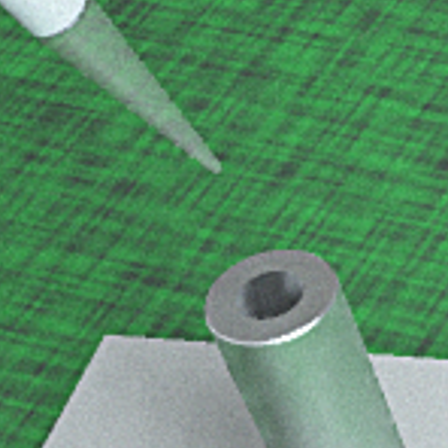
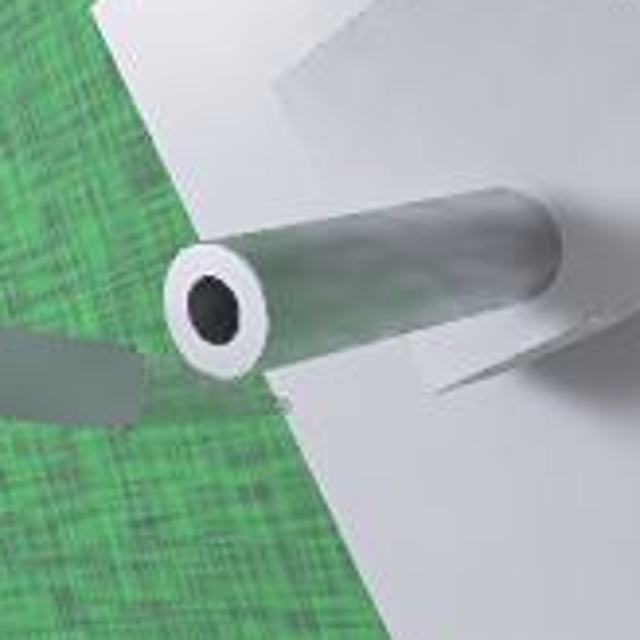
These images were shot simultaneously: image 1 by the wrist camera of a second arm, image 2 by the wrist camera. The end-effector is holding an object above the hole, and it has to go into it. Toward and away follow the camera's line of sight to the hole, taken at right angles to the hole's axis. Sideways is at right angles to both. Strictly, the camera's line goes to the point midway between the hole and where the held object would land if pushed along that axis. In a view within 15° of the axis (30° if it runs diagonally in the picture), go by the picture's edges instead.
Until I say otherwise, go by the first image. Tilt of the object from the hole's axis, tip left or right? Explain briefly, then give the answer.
Tip at (217, 169)
30 mm back along its center line: (86, 39)
If it were straight, that would be at (147, 10)
The difference has a component of 67.6 px left
At about 7.07 px/mm, that's 67.6 / 7.07 = 9.6 mm
Its rear end leans asin(9.6 / 30) = 19° that way, so its tip points right
Answer: Right
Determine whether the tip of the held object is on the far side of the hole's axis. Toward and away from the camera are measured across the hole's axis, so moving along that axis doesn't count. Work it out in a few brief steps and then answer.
The first image: tip at (217, 169), hole at (270, 294)
The second image: tip at (285, 407), hole at (213, 310)
Let g be the gap along the axis, d the offset away from the first image's camera, and s the offset to the right in the first image
s ≈ 0.3 mm
In the first image it looks 21.0 mm out along the axis: 0.76 g + 0.64 d = 21.0
In the second image it looks -5.8 mm out along the axis: 0.71 g - 0.54 d + 0.45 s = -5.8
Solving: g = 8.7 mm, d = 22.5 mm
Answer: Yes
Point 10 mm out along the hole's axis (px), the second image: (164, 321)
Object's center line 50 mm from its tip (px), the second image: (34, 376)
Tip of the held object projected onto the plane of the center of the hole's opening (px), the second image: (328, 394)
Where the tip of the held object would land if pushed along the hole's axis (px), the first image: (235, 210)
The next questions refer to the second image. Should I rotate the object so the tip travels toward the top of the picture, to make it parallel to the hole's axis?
Yes
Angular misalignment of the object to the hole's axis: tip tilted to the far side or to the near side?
Far side
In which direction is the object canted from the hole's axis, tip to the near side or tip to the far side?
Far side
